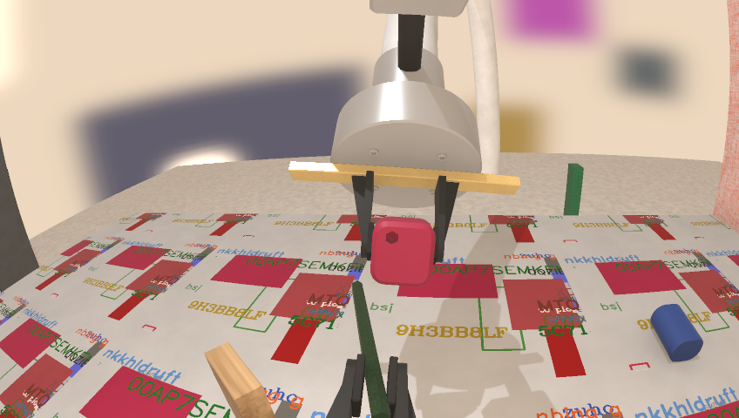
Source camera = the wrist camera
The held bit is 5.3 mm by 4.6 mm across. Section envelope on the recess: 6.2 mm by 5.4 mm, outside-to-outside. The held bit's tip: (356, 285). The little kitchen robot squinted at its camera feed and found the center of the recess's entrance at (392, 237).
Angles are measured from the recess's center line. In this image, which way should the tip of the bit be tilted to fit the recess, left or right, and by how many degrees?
Right, 10 degrees
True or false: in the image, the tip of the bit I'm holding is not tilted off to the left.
False
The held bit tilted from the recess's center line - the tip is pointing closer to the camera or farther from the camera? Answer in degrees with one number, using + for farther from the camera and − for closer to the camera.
-3
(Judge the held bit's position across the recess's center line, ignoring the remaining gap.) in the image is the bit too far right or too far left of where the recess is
too far left
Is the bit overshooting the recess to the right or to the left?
left
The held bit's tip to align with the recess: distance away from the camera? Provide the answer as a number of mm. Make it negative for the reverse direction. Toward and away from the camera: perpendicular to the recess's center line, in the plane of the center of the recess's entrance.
-24.8
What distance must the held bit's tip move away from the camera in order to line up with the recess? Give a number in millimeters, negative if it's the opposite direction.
-24.8
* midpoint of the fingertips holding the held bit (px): (377, 364)
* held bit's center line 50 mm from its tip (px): (367, 346)
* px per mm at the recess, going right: 2.3
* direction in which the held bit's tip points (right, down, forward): [-0.10, -0.21, 0.97]
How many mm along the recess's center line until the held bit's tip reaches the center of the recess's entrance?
Hard to tell from nearly end-on: probably 0 to 9 mm. A look from the side would settle it.
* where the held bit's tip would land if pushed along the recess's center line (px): (357, 284)
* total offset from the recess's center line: 27.3 mm
